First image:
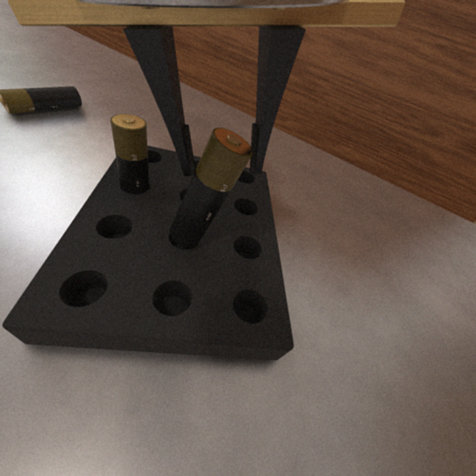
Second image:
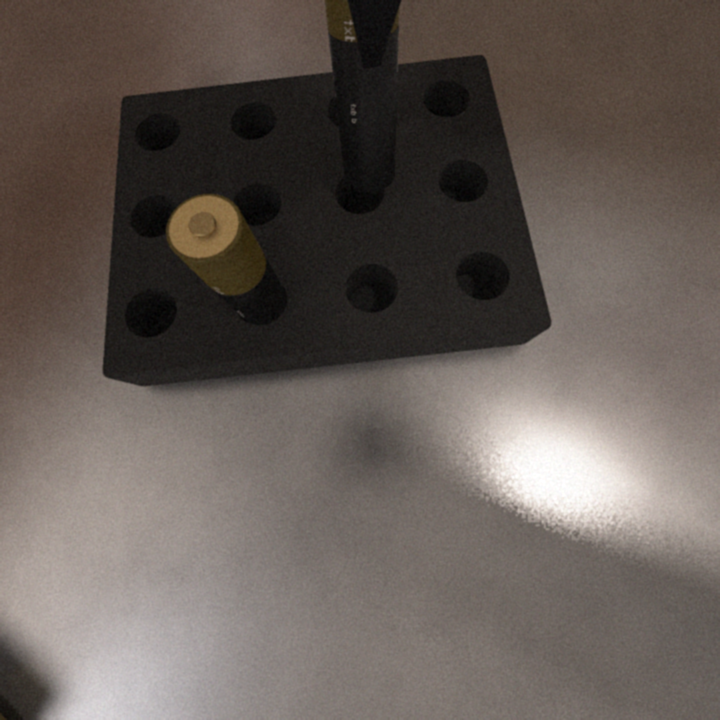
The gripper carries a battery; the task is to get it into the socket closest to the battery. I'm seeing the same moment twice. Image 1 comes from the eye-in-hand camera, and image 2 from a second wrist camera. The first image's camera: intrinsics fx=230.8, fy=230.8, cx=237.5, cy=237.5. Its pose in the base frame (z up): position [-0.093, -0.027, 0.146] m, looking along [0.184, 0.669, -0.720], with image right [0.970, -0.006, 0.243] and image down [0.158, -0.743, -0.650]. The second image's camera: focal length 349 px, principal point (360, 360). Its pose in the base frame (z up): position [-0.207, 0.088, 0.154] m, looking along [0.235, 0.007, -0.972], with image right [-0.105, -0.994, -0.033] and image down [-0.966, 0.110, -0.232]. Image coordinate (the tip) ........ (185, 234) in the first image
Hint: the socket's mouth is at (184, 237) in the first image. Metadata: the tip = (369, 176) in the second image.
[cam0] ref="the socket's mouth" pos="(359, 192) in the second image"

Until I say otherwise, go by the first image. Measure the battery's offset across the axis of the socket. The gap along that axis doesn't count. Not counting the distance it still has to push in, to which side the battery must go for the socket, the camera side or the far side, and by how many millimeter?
To the far side, 4.4 mm.

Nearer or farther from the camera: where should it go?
farther

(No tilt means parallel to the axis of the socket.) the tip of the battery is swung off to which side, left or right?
left

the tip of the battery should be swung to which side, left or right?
right

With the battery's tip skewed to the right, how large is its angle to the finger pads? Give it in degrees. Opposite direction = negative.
-27
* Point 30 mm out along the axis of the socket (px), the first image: (188, 204)
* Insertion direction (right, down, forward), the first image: [-0.24, 0.65, 0.72]
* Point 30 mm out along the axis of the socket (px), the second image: (357, 133)
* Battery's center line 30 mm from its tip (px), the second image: (366, 95)
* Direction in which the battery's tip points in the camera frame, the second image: [0.06, 0.45, 0.89]
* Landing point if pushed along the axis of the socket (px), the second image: (369, 190)
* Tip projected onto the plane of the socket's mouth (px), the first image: (184, 242)
